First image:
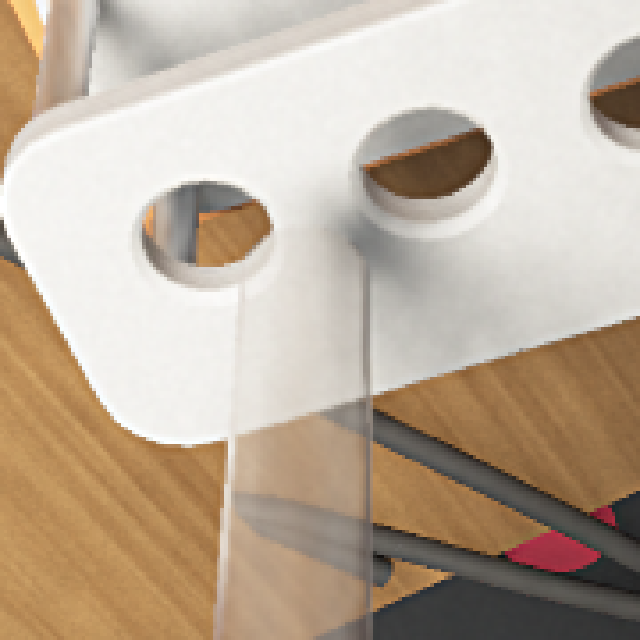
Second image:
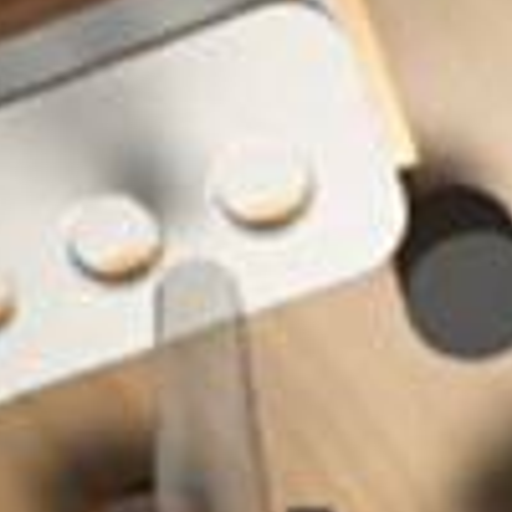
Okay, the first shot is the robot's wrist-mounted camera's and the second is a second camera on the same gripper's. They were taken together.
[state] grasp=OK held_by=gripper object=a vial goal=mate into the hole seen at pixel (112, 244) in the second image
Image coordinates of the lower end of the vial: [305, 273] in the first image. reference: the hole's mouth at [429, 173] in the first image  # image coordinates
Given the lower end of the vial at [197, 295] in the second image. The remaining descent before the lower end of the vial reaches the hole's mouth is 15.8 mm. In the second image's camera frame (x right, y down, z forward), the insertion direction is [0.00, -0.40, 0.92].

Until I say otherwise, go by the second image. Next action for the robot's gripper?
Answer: Swing the vial's tail end 2° to the left, pivoting on its tip. Move the vial 11.3 mm to the left. Then guide it straight in.
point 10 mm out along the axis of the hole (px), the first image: [436, 239]
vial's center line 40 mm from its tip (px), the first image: [294, 602]
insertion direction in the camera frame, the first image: [0.00, -0.63, 0.78]
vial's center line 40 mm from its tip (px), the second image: [210, 462]
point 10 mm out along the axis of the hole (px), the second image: [107, 273]
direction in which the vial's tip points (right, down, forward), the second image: [-0.04, -0.42, 0.91]
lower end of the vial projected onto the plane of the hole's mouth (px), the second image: [197, 248]
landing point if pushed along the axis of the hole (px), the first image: [302, 167]
